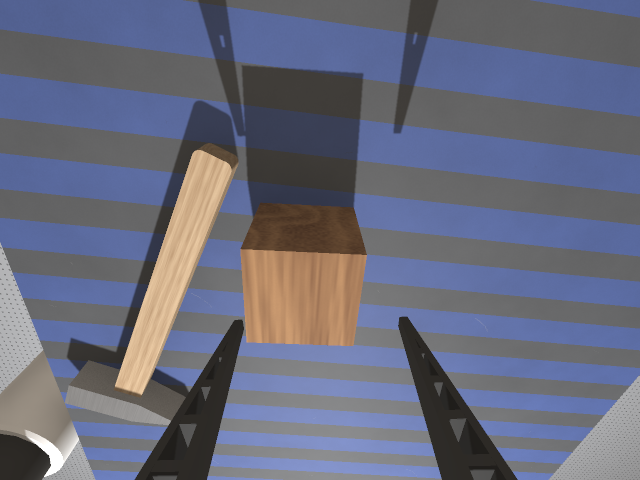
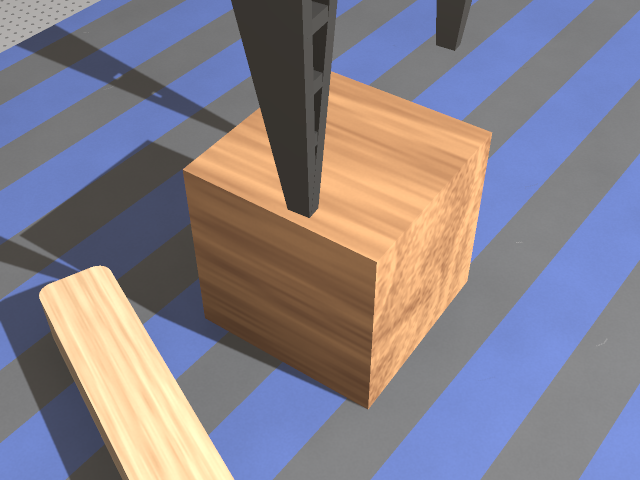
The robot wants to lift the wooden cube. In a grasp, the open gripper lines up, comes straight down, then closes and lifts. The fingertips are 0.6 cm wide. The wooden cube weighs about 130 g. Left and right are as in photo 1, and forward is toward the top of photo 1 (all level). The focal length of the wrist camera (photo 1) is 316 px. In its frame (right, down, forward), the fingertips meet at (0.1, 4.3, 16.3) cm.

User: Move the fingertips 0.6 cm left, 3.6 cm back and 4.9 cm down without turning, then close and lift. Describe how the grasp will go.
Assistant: The fingers miss it, and close on air.

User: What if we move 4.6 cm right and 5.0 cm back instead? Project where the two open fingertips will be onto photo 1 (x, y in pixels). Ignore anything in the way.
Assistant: (331, 388) and (467, 385)

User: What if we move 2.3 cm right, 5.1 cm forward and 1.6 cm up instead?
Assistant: (278, 253) and (480, 250)
